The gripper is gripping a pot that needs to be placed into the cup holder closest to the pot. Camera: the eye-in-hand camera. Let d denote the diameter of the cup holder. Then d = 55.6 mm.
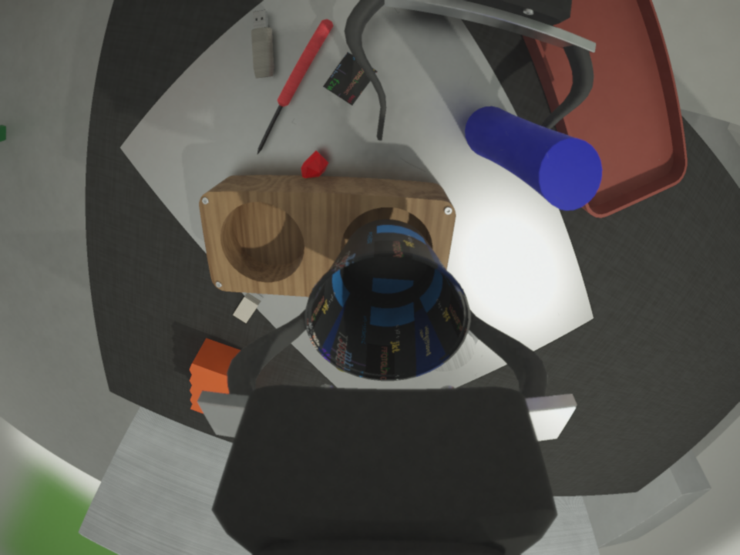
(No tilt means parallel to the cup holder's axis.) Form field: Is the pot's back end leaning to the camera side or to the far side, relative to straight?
The back end leans 2.0° to the far side.
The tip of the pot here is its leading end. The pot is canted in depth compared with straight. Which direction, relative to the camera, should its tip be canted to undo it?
Away from the camera
